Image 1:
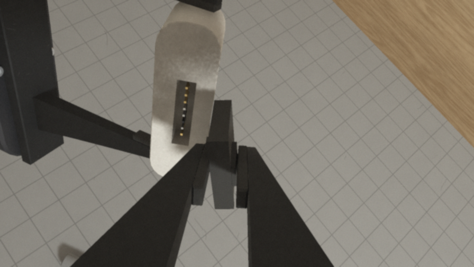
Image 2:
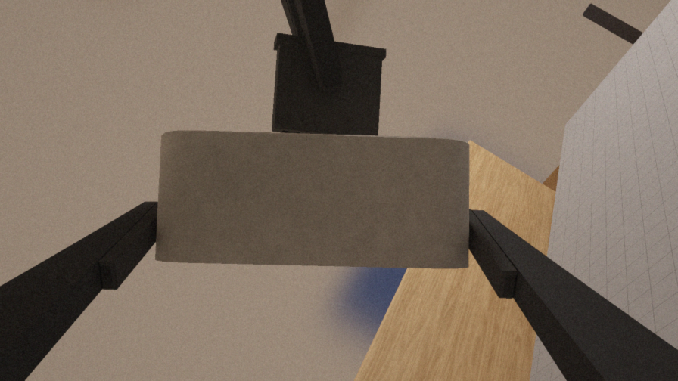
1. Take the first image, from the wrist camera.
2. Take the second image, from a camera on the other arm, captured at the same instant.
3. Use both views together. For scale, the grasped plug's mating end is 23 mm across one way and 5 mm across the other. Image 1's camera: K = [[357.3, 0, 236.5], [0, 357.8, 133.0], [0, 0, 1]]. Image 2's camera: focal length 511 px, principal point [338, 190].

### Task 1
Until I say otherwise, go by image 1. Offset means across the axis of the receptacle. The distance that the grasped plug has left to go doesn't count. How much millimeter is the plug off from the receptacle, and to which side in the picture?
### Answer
13.9 mm to the right

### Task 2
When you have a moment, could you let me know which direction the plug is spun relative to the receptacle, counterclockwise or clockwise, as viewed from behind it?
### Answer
Counterclockwise

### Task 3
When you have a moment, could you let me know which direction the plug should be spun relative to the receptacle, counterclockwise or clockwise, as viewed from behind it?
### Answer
Clockwise

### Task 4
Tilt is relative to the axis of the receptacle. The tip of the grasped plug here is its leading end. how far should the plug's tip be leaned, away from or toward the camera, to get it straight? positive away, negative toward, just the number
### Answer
+2°

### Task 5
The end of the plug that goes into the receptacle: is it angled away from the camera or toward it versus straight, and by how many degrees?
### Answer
Toward the camera, 2°

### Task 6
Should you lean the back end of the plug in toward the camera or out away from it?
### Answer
toward

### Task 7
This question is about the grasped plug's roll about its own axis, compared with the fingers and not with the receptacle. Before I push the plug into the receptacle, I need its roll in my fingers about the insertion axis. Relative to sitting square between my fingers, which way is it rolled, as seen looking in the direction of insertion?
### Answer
Counterclockwise
